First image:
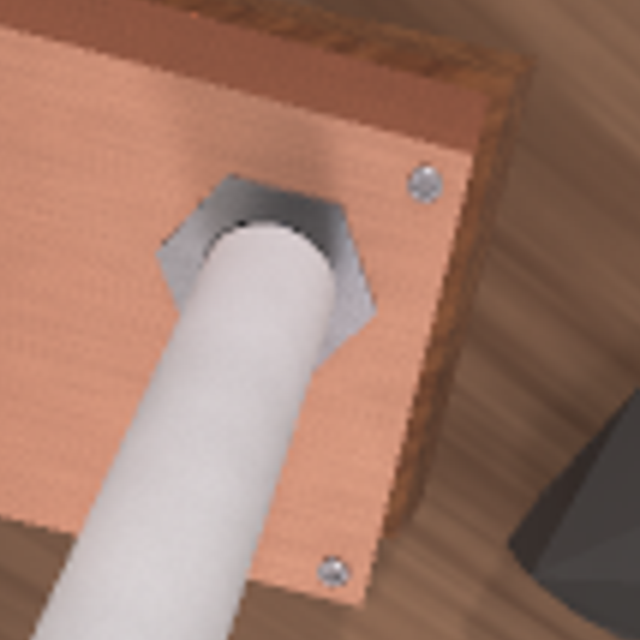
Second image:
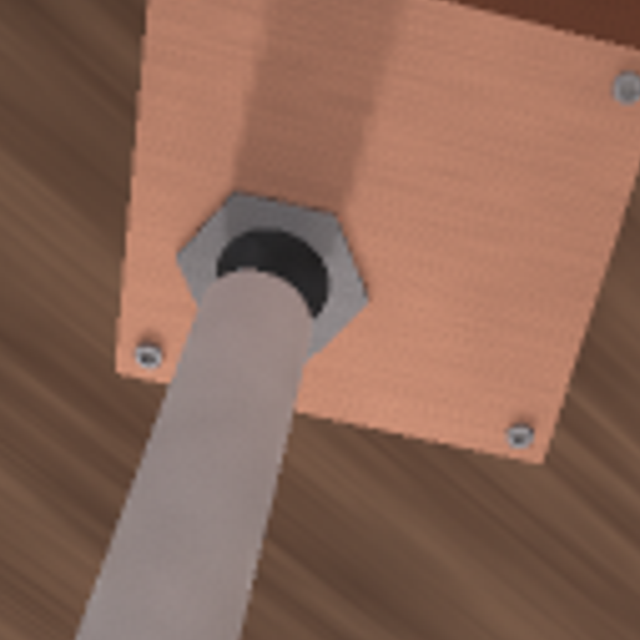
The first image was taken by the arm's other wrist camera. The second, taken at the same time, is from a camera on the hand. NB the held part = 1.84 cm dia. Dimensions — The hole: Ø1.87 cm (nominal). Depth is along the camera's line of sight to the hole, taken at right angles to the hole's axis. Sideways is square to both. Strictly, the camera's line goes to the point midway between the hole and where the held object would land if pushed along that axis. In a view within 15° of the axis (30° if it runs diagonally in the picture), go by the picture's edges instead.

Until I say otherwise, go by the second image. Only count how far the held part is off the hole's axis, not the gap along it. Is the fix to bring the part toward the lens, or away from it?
Toward the lens, 3.5 mm.
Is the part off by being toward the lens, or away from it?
Away from the lens, 3.5 mm.
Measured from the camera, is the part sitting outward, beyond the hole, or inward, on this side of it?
Outward
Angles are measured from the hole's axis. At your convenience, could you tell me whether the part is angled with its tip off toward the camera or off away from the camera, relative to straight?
Away
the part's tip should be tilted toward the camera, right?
yes
